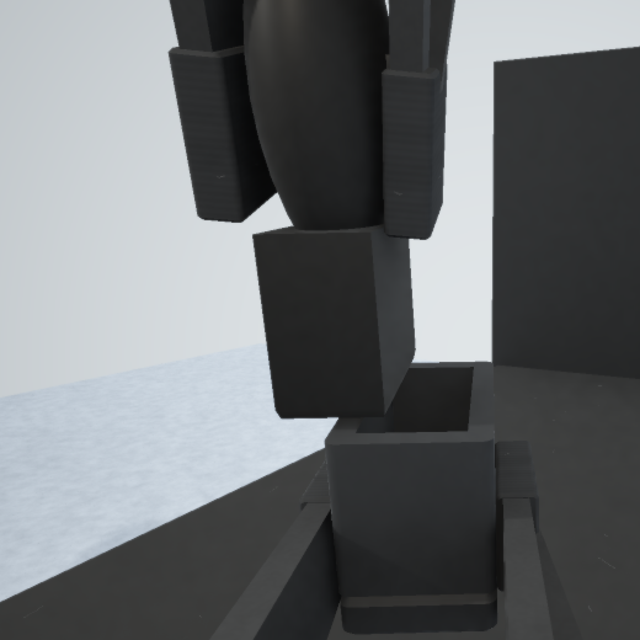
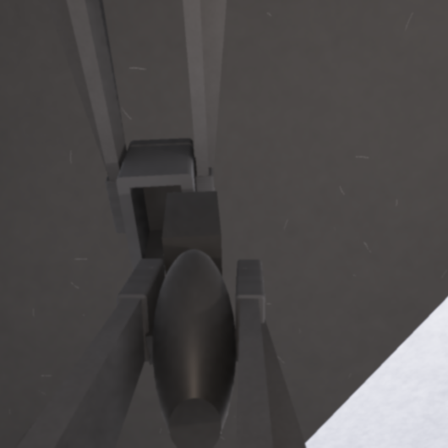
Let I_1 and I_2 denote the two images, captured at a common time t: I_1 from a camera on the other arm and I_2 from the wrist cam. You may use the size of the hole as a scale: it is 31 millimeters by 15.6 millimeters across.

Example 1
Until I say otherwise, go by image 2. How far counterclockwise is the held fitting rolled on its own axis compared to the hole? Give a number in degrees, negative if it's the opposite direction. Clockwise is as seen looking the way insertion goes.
-1
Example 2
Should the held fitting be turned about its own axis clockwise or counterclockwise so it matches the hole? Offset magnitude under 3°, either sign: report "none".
none
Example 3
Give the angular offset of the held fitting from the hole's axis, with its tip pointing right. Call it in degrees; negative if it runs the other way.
0
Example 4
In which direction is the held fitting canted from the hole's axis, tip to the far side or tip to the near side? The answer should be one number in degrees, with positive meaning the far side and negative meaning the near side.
0
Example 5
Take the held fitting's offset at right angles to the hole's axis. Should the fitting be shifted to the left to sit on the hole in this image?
Yes
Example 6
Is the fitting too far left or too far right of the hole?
right
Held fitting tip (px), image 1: [356, 384]
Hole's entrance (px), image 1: [423, 395]
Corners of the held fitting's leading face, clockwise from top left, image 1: [336, 360], [413, 358], [383, 417], [281, 419]
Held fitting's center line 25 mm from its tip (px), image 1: [342, 228]
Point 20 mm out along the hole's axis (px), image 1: [417, 272]
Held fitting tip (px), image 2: [194, 230]
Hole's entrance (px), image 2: [161, 228]
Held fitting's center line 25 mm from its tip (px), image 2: [194, 281]
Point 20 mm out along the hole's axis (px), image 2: [156, 266]
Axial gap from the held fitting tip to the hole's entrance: 1.8 mm
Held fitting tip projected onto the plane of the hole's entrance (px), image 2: [194, 227]
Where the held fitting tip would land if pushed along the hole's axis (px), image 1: [357, 395]
